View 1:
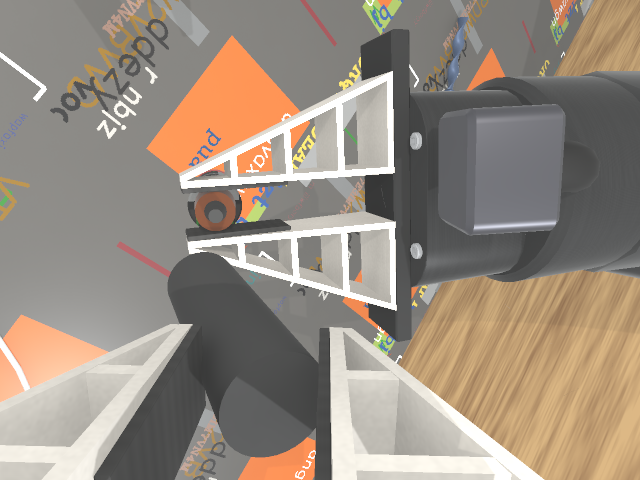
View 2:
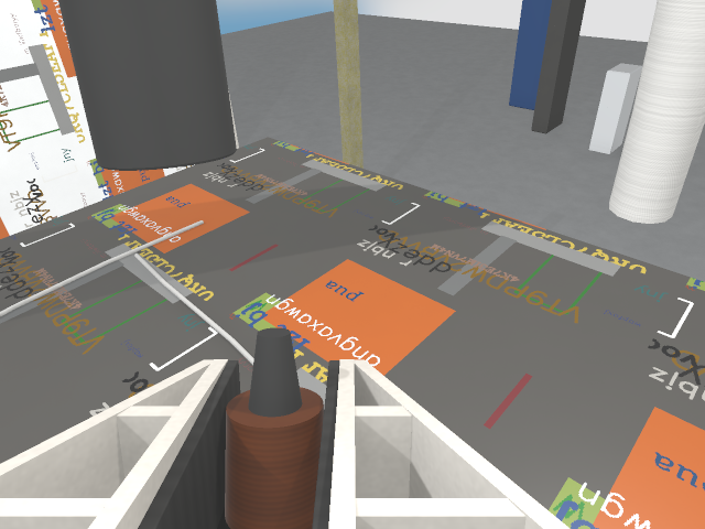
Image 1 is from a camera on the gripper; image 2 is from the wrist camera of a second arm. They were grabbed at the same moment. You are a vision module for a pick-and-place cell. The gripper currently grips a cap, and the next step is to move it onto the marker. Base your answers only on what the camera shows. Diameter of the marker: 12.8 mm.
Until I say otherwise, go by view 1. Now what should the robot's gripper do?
Tilt the cap's rear end 12.0 degrees left and 2.9 degrees up in the image, pivoting on its leading end. Move the cap 4 mm right and 13 mm up in the image. Then guide it straight on.
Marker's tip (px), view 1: [215, 216]
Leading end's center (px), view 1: [202, 284]
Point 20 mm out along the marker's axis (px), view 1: [216, 229]
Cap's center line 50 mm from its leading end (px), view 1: [272, 399]
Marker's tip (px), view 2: [273, 332]
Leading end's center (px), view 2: [170, 158]
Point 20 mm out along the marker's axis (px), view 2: [270, 158]
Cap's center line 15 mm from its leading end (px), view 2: [144, 18]
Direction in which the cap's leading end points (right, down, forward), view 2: [0.06, 0.93, 0.37]
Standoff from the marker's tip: 20 mm
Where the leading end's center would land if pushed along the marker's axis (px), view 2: [179, 321]
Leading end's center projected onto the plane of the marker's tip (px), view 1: [203, 262]
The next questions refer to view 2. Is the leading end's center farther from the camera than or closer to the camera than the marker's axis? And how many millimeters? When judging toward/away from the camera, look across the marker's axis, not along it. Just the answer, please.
Farther, 8 mm
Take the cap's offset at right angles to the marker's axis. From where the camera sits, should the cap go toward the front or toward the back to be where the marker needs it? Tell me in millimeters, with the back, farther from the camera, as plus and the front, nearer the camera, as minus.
-8 mm
